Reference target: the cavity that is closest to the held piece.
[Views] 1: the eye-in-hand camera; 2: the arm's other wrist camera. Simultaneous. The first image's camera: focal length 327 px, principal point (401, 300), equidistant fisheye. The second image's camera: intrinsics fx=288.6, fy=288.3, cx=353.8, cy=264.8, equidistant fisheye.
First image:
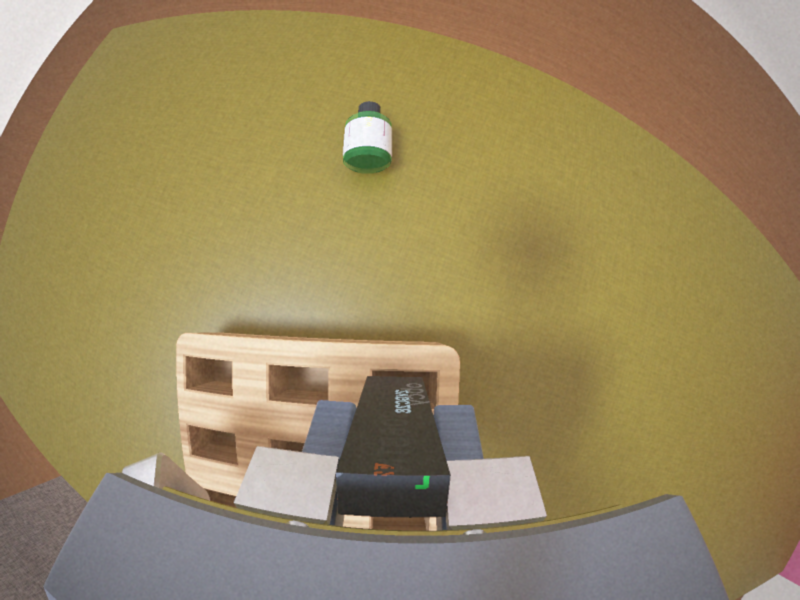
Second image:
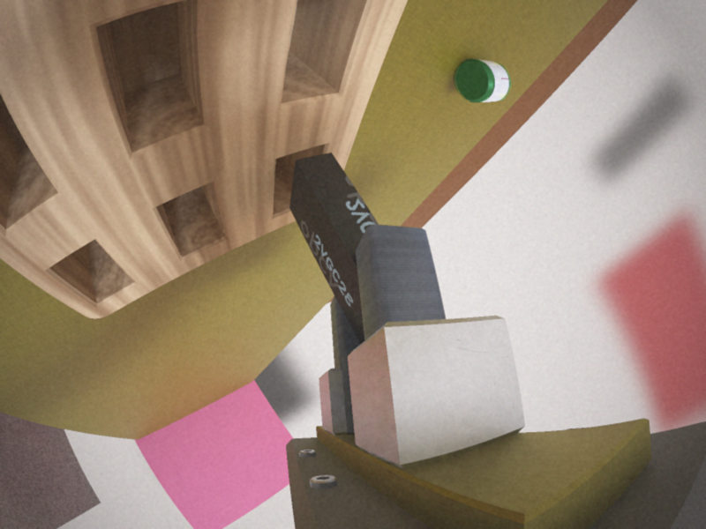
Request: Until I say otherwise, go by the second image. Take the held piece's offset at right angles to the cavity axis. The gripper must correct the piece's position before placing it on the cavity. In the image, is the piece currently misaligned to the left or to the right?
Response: To the right

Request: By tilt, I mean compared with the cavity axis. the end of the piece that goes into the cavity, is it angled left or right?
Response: right

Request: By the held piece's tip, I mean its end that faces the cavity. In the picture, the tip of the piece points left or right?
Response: right

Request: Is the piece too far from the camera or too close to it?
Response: Too close to the camera, by 3 mm.

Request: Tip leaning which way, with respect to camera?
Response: Away from the camera.
